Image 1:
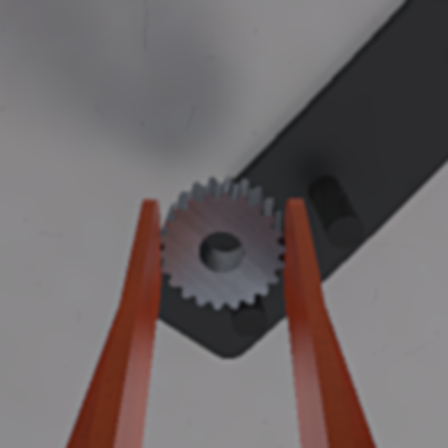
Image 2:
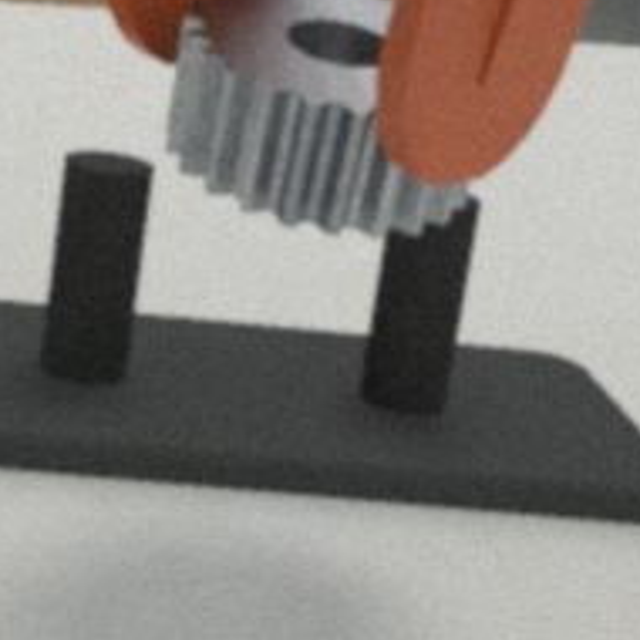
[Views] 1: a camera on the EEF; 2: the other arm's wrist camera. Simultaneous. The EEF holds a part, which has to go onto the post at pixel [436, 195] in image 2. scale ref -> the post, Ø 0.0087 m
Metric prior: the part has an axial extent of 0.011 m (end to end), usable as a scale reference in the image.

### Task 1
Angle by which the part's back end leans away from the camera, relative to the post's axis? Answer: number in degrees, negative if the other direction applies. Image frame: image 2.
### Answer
-14

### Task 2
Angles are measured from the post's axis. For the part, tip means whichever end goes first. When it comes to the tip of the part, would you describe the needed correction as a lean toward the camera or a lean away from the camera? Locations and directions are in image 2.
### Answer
Toward

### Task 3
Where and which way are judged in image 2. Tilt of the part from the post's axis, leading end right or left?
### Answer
left

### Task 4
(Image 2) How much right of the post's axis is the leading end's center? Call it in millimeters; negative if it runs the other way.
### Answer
-11.1

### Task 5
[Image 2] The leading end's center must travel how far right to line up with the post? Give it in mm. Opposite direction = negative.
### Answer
11.1

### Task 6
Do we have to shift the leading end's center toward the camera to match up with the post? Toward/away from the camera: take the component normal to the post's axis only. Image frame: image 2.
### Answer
no

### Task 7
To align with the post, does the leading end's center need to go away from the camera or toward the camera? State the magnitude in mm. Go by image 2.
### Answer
away, 29.7 mm
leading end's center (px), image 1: (225, 232)
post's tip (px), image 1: (249, 322)
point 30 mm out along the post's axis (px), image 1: (270, 407)
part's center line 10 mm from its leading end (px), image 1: (221, 251)
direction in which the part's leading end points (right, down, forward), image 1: [0.09, -0.14, 0.99]
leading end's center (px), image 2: (315, 159)
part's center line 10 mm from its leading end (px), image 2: (340, 50)
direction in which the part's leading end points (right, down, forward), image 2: [-0.14, 0.87, 0.48]
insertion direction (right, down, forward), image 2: [-0.12, 0.96, 0.25]
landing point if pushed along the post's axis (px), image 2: (300, 254)
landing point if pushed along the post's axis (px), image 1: (220, 213)
